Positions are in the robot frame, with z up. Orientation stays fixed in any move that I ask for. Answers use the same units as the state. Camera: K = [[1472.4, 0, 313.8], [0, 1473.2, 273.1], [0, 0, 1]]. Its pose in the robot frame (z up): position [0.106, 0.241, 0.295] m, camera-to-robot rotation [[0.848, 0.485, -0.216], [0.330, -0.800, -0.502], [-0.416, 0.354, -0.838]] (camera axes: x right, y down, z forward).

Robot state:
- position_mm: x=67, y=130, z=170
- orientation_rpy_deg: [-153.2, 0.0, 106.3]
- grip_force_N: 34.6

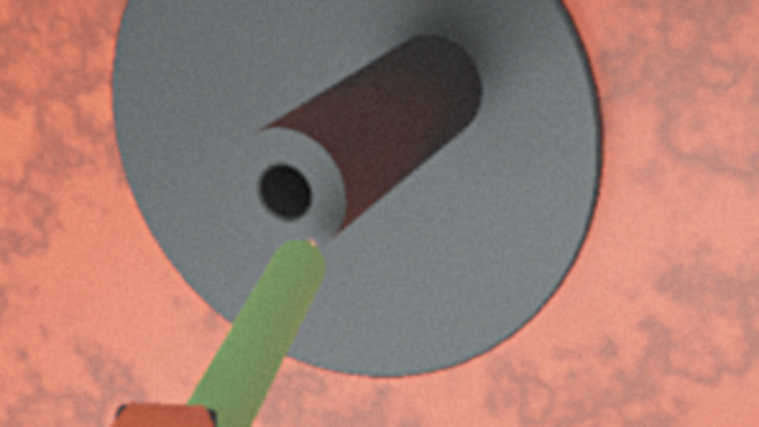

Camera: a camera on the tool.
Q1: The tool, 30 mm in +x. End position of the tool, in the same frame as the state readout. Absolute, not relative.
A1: x=97, y=130, z=170
